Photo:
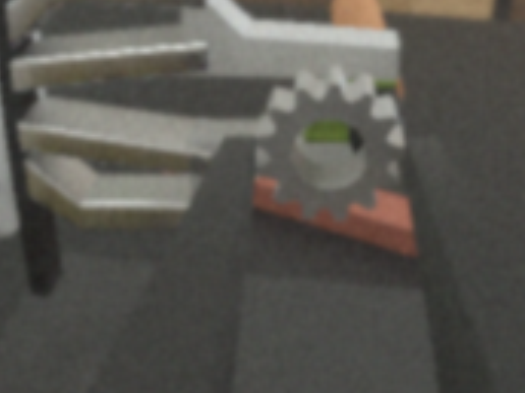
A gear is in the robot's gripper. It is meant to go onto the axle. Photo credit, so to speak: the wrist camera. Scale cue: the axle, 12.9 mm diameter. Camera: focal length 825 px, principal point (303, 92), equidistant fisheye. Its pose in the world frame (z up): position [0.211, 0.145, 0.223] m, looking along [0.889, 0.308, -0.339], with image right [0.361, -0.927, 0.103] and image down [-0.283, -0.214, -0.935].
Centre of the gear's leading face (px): (330, 132)
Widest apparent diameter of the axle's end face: 42 px
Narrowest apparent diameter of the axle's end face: 38 px
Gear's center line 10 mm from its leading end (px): (329, 151)
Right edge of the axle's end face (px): (400, 137)
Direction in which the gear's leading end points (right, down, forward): [0.04, -0.32, 0.95]
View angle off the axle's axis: 24°
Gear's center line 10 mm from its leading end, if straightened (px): (331, 152)

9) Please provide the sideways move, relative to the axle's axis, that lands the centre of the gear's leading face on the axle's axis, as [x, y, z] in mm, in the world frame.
[3.8, -9.9, -1.0]

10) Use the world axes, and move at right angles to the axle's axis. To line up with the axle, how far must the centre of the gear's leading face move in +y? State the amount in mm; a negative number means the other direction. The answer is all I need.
-9.9

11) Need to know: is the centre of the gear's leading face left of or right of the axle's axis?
Left

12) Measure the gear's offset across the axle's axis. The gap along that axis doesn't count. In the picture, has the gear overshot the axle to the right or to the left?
It has overshot to the left.

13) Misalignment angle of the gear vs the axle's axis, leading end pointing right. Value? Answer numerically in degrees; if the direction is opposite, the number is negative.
1

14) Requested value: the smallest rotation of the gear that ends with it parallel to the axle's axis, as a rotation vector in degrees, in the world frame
[1, -2, 2]

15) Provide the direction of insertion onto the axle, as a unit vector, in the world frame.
[0.94, 0.35, 0.01]

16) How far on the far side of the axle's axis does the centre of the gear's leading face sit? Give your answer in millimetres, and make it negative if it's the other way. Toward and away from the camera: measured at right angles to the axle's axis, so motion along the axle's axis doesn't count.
-3.4

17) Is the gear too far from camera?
No

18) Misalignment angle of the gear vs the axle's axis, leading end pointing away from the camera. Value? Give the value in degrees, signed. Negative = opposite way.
2
